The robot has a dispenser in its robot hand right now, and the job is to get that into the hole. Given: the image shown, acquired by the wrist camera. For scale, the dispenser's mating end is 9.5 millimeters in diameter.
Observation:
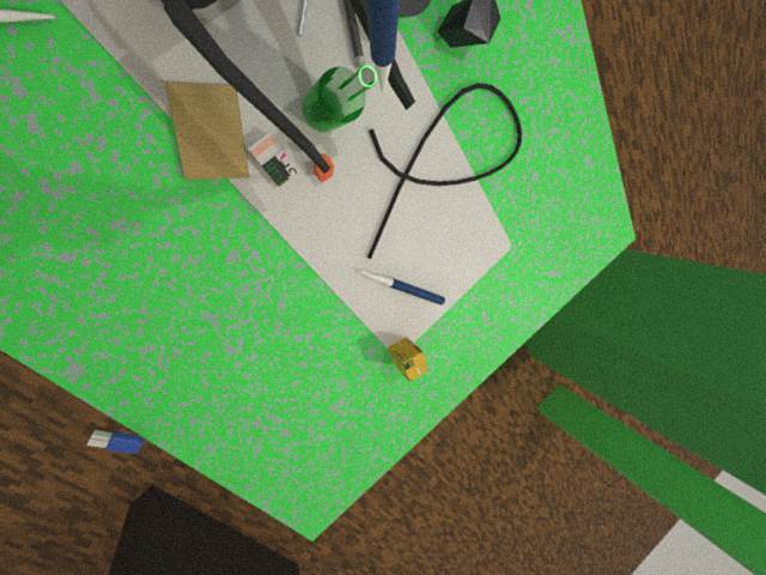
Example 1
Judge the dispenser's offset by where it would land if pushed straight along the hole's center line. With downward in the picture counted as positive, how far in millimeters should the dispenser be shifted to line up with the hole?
-13 mm

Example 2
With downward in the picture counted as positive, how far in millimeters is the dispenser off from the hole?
+13 mm

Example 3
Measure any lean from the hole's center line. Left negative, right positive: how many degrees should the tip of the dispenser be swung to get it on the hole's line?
-23°

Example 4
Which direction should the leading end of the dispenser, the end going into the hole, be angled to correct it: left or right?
left

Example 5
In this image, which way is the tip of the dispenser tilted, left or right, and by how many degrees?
Right, 23 degrees

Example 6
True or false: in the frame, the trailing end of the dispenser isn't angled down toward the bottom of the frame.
True

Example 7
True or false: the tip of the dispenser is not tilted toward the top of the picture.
True

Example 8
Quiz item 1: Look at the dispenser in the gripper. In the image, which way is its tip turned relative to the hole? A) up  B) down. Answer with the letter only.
B
